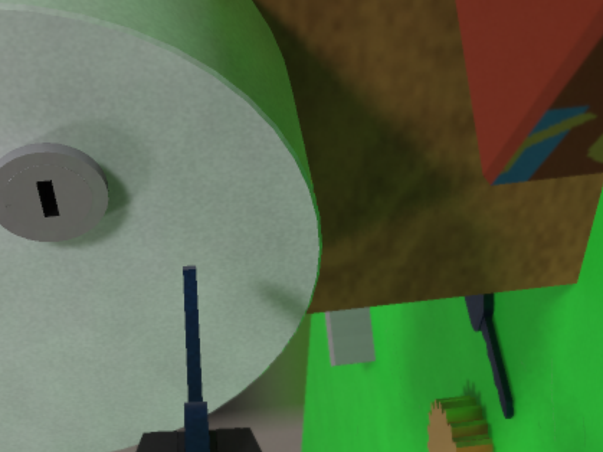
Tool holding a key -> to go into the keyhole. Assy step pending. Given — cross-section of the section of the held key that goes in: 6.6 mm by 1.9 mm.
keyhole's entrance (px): [48, 198]
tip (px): [189, 270]
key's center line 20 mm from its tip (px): [194, 375]
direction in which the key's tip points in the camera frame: [-0.05, -0.77, 0.64]
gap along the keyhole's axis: 0.57 cm
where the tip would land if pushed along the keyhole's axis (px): [186, 243]

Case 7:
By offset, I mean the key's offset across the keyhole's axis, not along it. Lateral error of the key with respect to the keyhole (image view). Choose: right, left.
Right

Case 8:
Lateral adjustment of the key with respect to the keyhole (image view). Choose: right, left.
Left

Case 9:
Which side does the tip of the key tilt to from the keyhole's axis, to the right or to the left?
right

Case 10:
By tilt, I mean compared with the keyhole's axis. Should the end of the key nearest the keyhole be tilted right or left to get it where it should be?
left

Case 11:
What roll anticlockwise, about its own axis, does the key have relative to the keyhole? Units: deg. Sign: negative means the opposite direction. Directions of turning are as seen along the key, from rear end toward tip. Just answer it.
-3

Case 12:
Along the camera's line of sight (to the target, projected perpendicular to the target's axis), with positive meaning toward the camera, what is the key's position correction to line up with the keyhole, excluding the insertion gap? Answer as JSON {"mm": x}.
{"mm": 10.4}

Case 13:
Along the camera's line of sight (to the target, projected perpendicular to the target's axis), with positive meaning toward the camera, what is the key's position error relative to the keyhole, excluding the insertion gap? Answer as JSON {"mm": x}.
{"mm": -10.4}
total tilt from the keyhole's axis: 3°
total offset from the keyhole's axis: 2.24 cm
